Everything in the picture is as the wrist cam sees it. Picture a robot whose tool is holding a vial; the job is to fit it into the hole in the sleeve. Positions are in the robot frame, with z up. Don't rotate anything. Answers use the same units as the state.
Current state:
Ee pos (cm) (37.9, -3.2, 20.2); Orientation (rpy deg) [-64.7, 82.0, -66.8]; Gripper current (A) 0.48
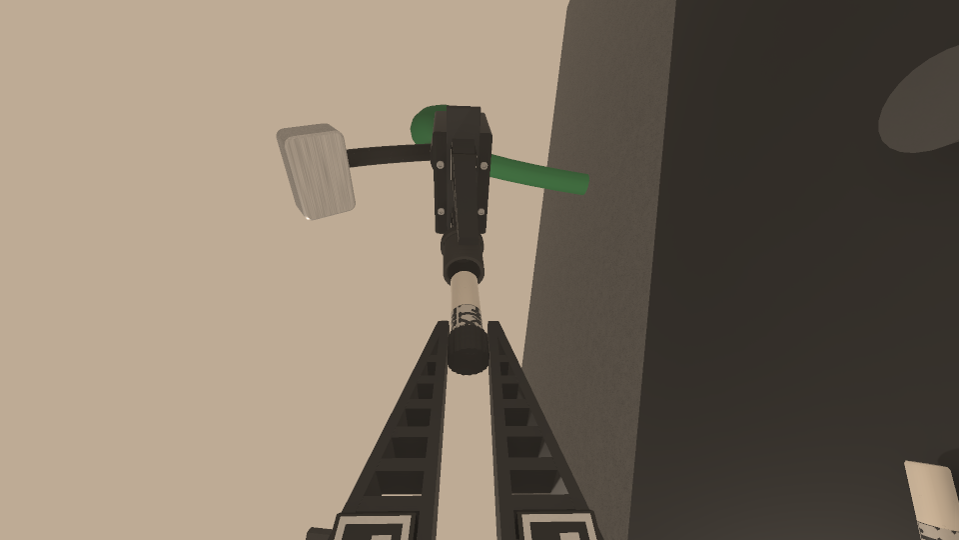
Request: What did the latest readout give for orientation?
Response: [-64.7, 82.0, -66.8]
